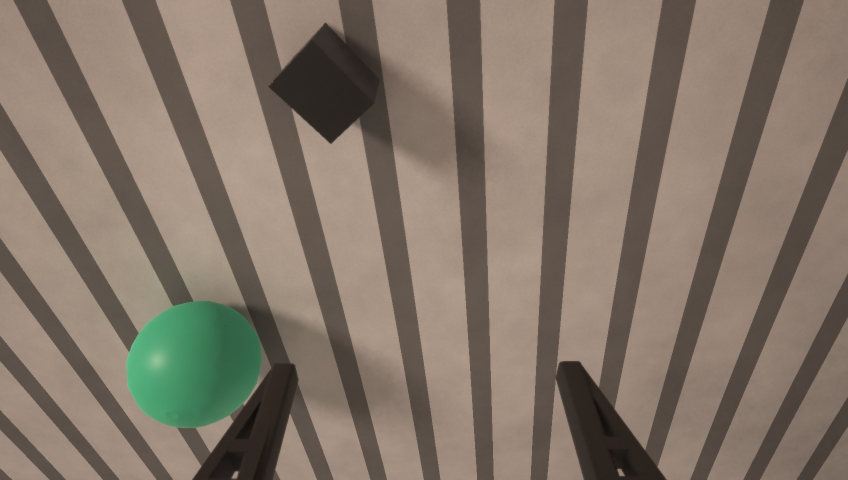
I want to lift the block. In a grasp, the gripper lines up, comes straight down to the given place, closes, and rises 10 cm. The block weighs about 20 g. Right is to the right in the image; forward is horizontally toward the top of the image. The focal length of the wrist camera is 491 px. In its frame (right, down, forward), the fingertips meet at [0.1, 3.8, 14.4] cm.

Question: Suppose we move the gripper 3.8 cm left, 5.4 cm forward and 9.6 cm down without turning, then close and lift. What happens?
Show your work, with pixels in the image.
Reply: Open fingertips: [232, 84] and [426, 82]
Their height above the table: 1.8 cm
Way in: clear.
The fingers overlap it by 1.2 cm from their tips.
Width at the pads: 3.7 cm
Once gripped, the pads press on it about 5° from head-on.
Weight: about 20 g
Center of mass: [328, 82], 0.1 cm horizontally from the middle of where it's gripped
The pads can hold that.
Answer: It's held firmly, and lifts cleanly.
